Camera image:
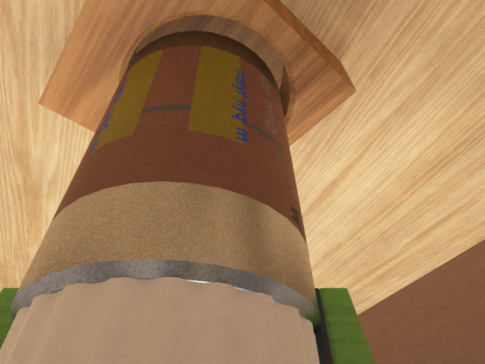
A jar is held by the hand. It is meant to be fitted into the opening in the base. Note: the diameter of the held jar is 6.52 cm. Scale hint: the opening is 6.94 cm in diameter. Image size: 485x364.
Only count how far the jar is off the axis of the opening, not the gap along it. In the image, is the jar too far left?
Yes
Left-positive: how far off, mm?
2.5 mm
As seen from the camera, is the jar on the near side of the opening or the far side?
far
